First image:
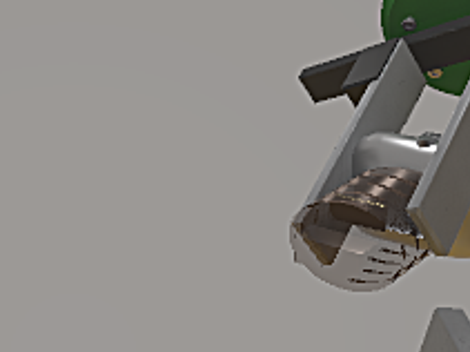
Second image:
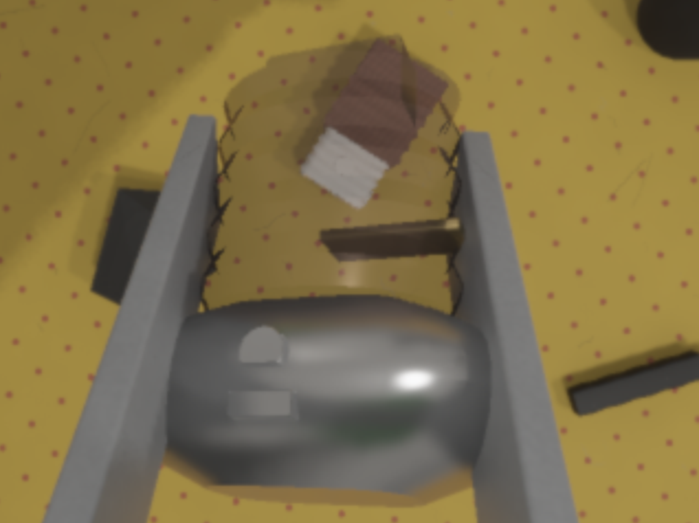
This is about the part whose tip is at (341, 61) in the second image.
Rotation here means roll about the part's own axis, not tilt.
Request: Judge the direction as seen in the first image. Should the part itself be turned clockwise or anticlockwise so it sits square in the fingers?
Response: anticlockwise
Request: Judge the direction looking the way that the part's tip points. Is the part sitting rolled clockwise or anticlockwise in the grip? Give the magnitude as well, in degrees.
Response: 21° anticlockwise
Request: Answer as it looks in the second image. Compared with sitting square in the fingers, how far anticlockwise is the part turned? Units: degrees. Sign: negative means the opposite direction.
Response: 21
